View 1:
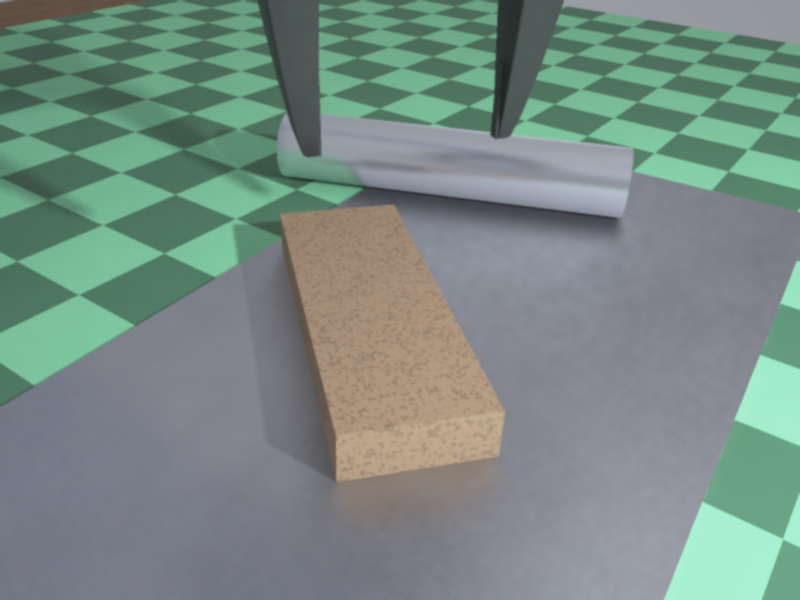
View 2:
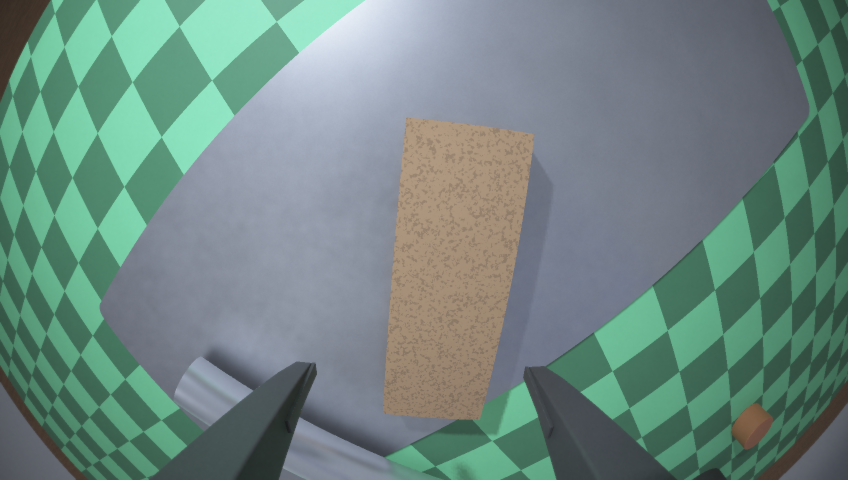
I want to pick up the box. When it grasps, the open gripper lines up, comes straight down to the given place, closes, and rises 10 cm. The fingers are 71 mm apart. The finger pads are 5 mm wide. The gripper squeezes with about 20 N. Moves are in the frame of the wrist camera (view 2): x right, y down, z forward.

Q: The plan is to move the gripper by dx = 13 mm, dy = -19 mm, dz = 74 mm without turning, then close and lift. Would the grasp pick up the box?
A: Yes.
